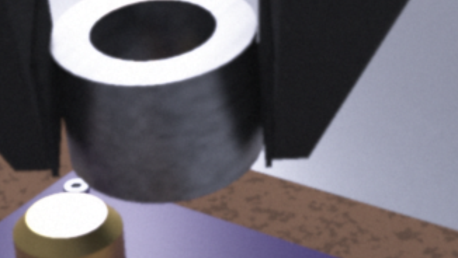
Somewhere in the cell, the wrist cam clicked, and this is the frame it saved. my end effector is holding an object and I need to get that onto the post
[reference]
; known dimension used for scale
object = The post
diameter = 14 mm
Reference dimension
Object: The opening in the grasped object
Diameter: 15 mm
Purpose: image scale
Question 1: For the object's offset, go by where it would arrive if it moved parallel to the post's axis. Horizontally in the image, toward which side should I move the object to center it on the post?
The left.
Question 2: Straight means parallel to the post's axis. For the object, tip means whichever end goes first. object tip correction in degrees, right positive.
-3.0
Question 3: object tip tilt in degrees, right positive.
3.0
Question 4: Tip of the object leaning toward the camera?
No
